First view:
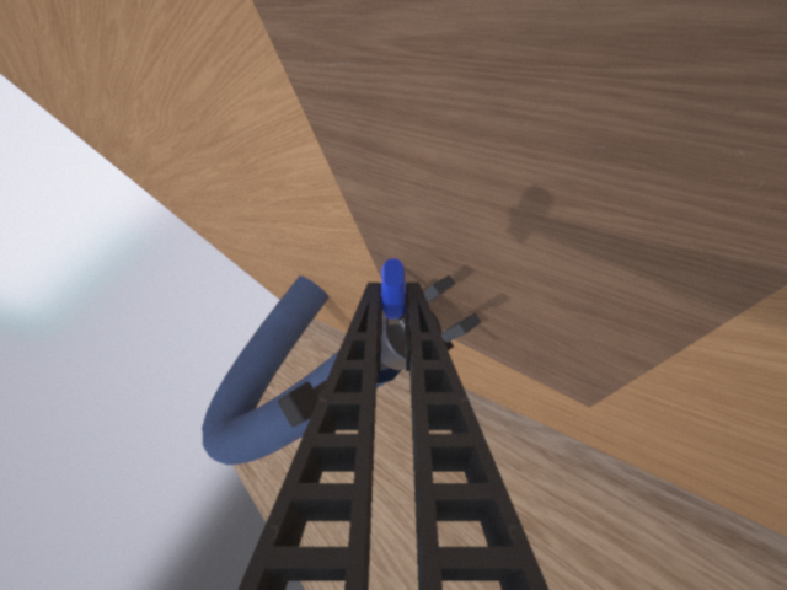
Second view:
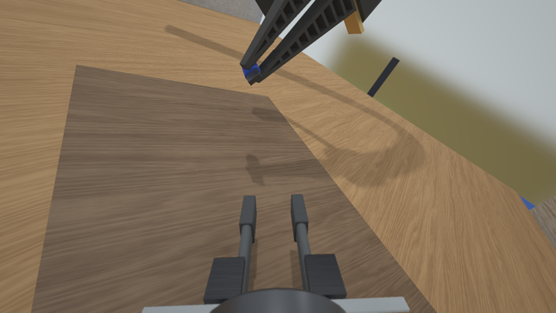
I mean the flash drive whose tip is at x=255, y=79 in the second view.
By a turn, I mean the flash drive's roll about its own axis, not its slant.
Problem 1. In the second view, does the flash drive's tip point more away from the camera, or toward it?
Toward

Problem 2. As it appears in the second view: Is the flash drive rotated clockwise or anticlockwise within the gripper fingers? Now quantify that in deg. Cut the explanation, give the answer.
1 degree clockwise
